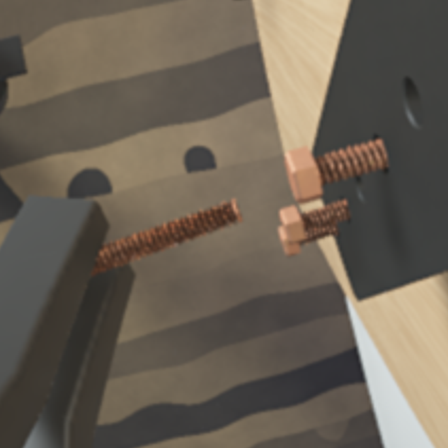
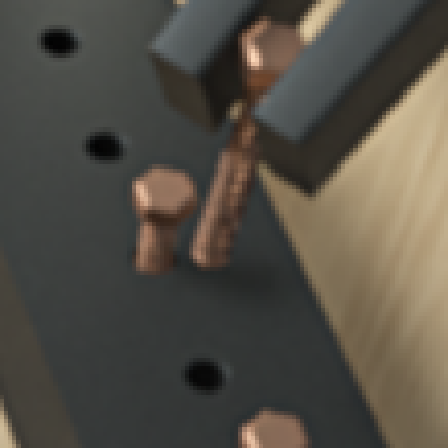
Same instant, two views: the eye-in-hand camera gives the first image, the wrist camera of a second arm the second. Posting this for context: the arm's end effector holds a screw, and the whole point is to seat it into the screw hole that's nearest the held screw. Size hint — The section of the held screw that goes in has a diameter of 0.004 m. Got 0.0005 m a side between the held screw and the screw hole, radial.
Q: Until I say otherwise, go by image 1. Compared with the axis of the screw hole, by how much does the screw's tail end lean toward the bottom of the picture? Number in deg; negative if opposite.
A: 4
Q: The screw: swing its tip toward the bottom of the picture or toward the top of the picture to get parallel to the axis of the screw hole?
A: down
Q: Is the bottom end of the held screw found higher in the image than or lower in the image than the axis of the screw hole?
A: higher
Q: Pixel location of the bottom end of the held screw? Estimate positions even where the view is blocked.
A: x=238, y=210
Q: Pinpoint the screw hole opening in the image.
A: x=359, y=187
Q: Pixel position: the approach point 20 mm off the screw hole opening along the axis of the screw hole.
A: x=235, y=223
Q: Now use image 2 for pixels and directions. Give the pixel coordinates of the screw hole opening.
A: x=206, y=375
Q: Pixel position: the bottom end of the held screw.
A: x=211, y=253
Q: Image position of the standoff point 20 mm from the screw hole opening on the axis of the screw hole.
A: x=230, y=257
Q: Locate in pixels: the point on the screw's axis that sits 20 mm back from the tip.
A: x=251, y=130
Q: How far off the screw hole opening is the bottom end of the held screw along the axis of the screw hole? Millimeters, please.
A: 19.0 mm
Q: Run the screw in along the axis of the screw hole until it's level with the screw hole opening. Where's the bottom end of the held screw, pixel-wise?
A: x=190, y=365
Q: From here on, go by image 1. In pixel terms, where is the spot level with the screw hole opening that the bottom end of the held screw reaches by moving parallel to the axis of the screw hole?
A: x=358, y=176
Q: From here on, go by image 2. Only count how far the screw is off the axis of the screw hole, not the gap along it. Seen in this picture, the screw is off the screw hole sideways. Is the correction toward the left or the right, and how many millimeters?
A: Toward the right, 2.1 mm
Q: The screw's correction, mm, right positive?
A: 2.1 mm
